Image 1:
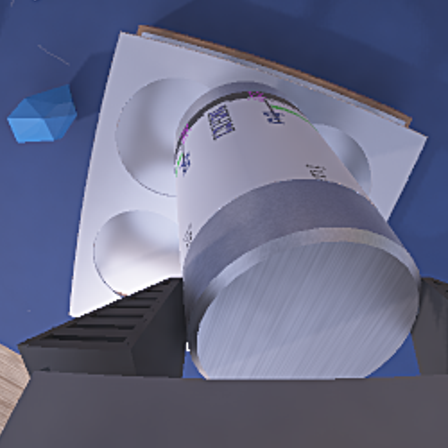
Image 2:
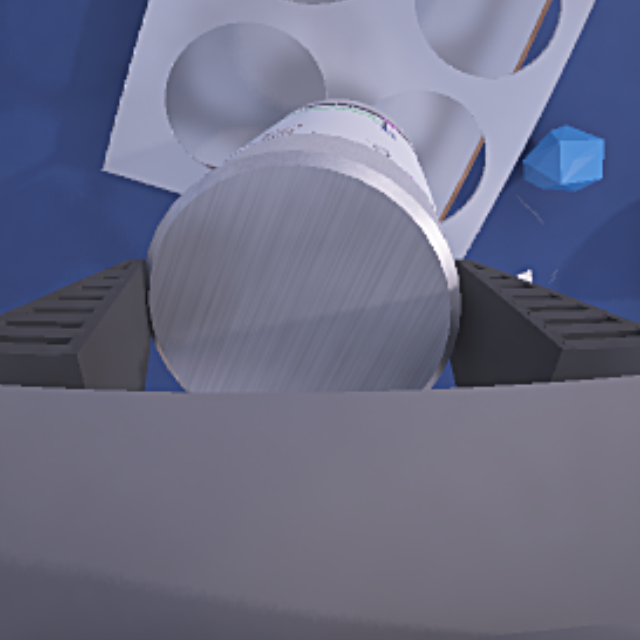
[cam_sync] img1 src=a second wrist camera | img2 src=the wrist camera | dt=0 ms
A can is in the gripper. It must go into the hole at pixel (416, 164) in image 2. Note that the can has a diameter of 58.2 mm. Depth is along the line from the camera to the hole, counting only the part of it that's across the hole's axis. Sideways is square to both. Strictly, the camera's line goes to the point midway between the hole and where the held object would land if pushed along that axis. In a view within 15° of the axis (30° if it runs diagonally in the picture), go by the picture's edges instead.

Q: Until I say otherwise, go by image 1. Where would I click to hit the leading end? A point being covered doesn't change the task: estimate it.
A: (241, 144)
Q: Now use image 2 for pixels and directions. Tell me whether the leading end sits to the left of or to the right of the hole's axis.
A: Left
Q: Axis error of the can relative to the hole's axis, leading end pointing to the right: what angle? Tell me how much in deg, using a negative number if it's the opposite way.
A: +5
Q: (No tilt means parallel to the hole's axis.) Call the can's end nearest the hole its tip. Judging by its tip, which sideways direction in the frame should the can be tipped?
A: Left
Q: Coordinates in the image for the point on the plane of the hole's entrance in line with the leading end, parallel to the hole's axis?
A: (333, 163)
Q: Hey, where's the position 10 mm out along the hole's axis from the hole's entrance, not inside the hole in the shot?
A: (422, 173)
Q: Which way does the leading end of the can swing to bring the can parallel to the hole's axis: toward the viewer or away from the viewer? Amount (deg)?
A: Toward, 14 degrees
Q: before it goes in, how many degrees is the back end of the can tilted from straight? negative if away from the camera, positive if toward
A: +14°
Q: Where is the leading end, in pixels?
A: (338, 180)
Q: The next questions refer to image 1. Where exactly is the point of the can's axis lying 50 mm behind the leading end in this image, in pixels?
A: (263, 201)
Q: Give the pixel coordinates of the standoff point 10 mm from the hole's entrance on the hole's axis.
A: (170, 143)
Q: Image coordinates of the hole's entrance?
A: (174, 139)
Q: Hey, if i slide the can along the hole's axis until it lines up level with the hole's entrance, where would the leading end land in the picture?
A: (243, 136)
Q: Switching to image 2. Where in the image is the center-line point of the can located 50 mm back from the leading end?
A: (326, 219)
